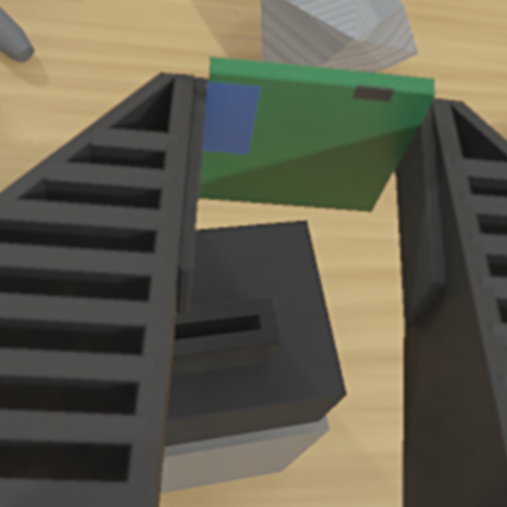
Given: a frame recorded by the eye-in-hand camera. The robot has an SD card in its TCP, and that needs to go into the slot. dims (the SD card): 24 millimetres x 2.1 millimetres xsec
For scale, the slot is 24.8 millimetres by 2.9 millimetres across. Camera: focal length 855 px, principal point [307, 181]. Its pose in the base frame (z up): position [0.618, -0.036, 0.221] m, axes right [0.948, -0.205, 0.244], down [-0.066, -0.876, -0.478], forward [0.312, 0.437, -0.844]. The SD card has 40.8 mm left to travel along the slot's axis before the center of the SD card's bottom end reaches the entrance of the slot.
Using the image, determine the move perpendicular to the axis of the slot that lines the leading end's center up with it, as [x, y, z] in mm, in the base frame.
[-8.4, -3.7, 0.0]
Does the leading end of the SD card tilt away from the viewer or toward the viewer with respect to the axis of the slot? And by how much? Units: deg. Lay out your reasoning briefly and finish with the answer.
If it were straight, the SD card would be seen about 31° from end-on
It's seen about 25° from end-on
Its top leans 31 - 25 = 6° toward the viewer, so its leading end points away from the viewer
=> 6 deg away
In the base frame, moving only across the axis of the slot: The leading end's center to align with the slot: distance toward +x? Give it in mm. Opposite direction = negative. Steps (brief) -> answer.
Move to the right ≈ -5.2 mm, along [0.85, -0.53, 0.00]
Move away from the viewer ≈ -7.5 mm, along [0.53, 0.85, 0.00]
x: -5.2 × 0.85 + -7.5 × 0.53 = -8.4 mm
=> -8.4
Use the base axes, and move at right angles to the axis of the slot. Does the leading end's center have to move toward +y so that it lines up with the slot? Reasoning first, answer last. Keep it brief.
Move to the right ≈ -5.2 mm, along [0.85, -0.53, 0.00]
Move away from the viewer ≈ -7.5 mm, along [0.53, 0.85, 0.00]
y: -5.2 × -0.53 + -7.5 × 0.85 = -3.6 mm
=> no
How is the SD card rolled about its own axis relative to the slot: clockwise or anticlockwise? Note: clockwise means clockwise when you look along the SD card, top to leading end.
clockwise
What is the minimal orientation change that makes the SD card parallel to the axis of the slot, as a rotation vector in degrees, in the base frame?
[-3, 6, 0]
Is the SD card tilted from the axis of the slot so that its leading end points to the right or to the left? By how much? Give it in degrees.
4 deg right
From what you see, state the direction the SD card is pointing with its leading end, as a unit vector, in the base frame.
[0.11, 0.04, -0.99]
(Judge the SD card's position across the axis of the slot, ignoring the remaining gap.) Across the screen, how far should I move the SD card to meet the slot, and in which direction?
5.2 mm to the left
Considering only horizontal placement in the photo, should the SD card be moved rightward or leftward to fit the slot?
It should be moved leftward.
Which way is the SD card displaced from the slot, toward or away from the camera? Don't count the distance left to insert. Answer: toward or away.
away
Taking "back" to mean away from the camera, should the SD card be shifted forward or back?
forward
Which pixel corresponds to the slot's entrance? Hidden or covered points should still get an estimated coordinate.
[191, 330]
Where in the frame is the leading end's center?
[286, 199]
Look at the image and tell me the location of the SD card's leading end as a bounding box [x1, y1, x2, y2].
[198, 185, 371, 213]
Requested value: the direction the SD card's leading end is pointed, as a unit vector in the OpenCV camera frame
[-0.15, 0.43, 0.89]
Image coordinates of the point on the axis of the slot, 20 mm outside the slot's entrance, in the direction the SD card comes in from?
[208, 286]
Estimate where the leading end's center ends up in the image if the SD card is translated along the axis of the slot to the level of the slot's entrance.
[234, 304]
